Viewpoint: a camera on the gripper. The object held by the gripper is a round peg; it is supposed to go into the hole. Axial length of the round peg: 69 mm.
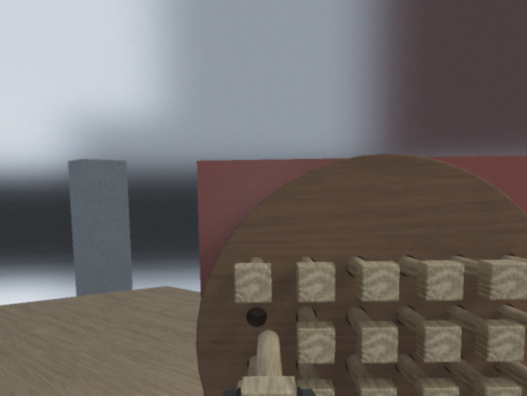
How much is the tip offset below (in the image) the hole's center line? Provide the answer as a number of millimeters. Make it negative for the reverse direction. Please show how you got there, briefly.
Tip at [268, 339], hole at [256, 317]
Gap along the axis ≈ 40.2 mm
Pushed straight in, it lands at [268, 315]
Its miss has a component of 1.4 px toward the top of the picture
Scale that way ≈ 2.6 px/mm
Offset = 1.4 / 2.6 = 0.5 mm
=> -0.5
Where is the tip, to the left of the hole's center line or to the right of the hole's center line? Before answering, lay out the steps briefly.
Tip at [268, 339], hole at [256, 317]
Gap along the axis ≈ 40.2 mm
Pushed straight in, it lands at [268, 315]
Its miss has a component of 11.6 px right
Scale that way ≈ 2.65 px/mm
Offset = 11.6 / 2.65 = 4.4 mm
=> right
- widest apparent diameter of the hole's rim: 21 px
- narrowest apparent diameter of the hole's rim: 20 px
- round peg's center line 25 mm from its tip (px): [268, 360]
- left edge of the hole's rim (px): [246, 317]
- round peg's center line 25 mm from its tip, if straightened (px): [268, 361]
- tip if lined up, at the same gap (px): [254, 341]
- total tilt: 0°
